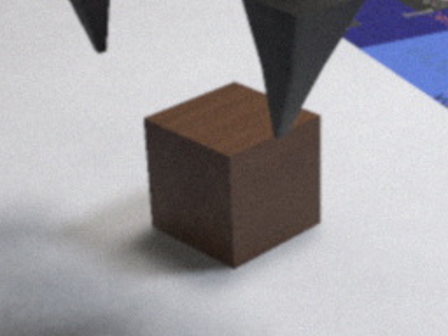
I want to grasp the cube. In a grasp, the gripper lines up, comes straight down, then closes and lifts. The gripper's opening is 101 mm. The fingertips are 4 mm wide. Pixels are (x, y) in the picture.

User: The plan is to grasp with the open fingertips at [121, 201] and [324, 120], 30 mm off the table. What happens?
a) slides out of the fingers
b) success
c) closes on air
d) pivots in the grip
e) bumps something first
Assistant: b
